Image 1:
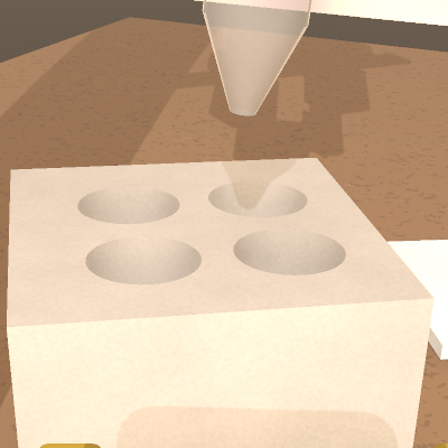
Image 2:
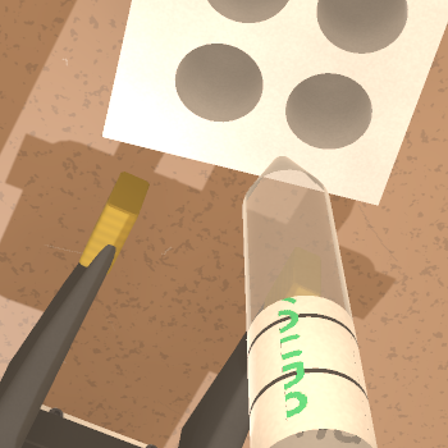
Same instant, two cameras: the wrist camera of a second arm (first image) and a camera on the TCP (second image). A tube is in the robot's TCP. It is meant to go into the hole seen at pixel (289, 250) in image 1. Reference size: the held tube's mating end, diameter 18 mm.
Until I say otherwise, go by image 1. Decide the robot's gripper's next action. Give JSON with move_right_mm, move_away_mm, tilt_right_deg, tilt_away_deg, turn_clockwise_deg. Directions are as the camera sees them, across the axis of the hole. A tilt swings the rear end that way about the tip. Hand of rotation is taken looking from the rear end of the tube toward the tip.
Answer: {"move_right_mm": 9.8, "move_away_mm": 3.4, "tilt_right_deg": -6, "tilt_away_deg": -3, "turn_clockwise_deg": 0}
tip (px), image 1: [242, 112]
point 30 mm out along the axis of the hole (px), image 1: [298, 95]
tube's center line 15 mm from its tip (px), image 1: [254, 24]
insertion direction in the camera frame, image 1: [-0.02, 0.88, 0.48]
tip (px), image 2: [282, 164]
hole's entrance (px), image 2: [328, 112]
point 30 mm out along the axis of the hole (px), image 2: [327, 178]
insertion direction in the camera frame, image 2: [0.00, -0.42, 0.91]
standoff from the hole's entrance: 27.6 mm
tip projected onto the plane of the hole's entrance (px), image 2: [288, 104]
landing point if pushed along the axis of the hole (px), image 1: [238, 255]
